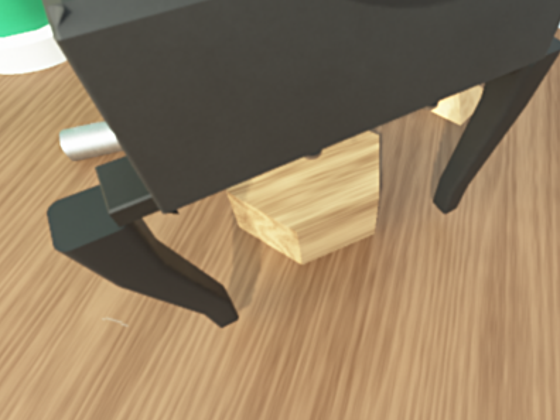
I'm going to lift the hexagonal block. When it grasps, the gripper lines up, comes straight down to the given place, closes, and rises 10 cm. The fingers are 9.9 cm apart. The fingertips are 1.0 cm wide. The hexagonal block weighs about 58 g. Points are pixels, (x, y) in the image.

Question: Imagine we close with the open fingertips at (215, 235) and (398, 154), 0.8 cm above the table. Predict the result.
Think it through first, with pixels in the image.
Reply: Way in: clear.
The fingers overlap it by 1.9 cm from their tips.
Width at the pads: 7.3 cm
Once gripped, the pads press on it about 15° from head-on.
Weight: about 58 g
Center of mass: (308, 181), 0.3 cm horizontally from the middle of where it's gripped
The pads can hold that.
Answer: It's held firmly, and lifts cleanly.
